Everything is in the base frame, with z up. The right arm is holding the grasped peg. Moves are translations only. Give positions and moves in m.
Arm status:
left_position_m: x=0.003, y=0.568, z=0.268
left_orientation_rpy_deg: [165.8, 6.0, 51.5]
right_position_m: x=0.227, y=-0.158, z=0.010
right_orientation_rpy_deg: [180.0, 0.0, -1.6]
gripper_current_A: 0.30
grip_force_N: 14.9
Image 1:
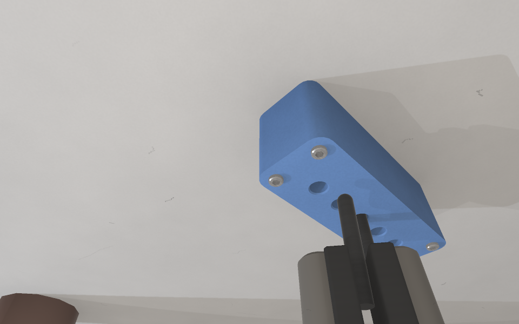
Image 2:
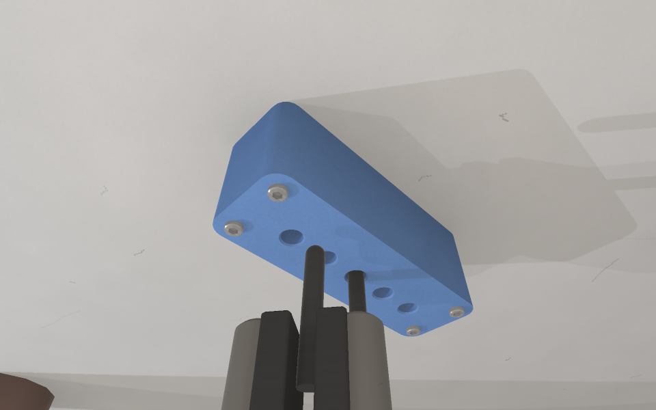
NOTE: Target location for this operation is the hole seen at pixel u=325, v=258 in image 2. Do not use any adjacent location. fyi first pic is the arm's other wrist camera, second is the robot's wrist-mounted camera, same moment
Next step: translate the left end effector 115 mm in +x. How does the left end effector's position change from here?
x=0.115, y=0.000, z=0.000
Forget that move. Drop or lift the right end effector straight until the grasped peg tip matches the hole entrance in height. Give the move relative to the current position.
x=0.000, y=0.000, z=-0.006
